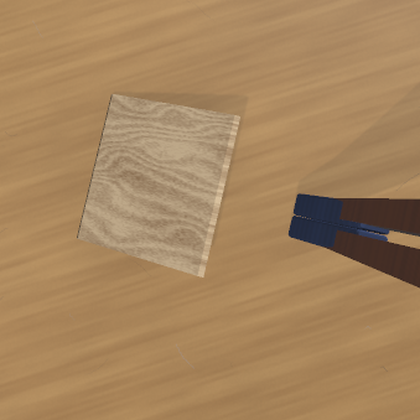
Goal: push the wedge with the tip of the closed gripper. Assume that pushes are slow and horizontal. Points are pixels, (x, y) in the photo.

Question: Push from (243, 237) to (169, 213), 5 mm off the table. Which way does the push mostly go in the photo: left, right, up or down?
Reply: left

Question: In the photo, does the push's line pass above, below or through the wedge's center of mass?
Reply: Below it

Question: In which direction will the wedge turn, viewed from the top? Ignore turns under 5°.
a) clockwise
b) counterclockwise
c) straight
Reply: a
